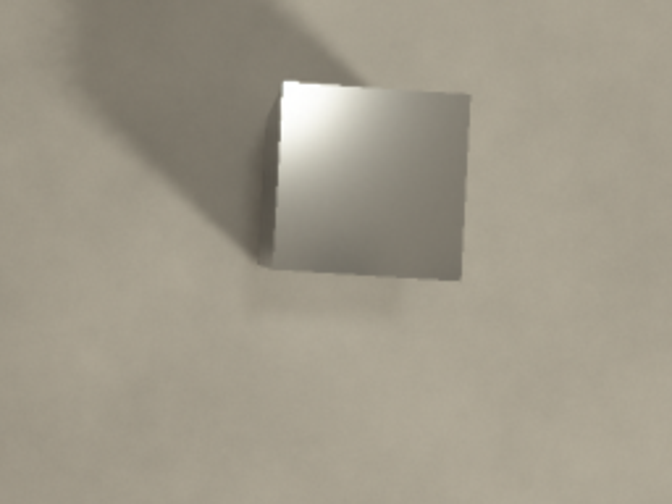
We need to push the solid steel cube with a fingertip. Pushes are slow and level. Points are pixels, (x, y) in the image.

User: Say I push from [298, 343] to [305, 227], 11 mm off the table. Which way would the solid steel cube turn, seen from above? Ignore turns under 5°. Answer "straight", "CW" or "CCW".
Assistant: CW

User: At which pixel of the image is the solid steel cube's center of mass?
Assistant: [351, 189]

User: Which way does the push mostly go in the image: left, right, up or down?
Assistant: up
